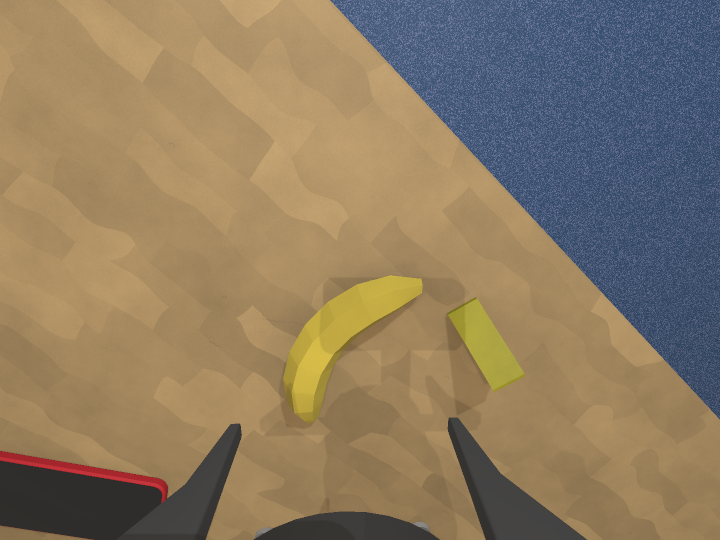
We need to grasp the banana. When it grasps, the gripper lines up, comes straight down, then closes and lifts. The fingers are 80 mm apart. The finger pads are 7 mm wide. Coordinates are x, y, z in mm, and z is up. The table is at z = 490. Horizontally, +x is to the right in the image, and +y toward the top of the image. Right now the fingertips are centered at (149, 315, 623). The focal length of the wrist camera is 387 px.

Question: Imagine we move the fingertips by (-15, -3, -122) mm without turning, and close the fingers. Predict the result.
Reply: A finger hits the banana on the way in.

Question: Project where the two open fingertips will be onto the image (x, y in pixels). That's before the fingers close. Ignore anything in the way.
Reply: (265, 307) and (381, 305)
